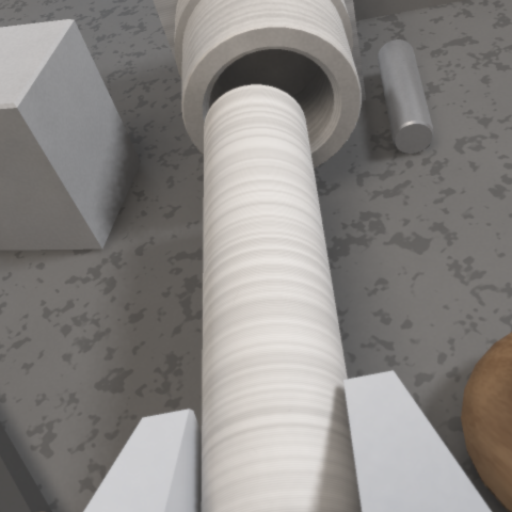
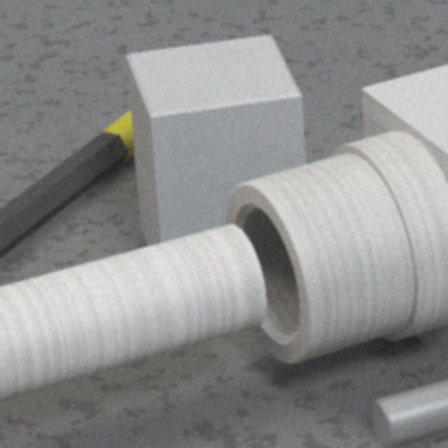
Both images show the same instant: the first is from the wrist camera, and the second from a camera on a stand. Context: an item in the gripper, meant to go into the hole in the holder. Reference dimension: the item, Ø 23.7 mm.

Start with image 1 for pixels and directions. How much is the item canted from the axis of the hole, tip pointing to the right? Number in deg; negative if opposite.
+1.0
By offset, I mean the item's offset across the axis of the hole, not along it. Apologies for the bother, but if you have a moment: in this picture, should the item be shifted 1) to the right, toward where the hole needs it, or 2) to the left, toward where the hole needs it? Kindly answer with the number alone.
1
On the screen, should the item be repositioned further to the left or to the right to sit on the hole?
It should be repositioned further to the right.
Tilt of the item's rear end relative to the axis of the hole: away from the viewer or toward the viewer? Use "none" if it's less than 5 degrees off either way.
none
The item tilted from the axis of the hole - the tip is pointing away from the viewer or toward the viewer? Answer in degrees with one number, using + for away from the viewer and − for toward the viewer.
+0.4
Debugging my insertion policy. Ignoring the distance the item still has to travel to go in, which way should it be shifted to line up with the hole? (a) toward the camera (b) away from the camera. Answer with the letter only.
a
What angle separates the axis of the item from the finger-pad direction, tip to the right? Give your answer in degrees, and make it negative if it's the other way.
+0.9
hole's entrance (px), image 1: [272, 110]
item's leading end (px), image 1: [255, 130]
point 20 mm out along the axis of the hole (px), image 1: [280, 165]
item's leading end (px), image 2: [243, 276]
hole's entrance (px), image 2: [266, 273]
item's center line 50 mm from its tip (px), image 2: [28, 336]
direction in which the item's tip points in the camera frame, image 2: [0.83, -0.22, 0.52]
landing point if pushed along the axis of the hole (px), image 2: [257, 271]
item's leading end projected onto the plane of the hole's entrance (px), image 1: [254, 121]
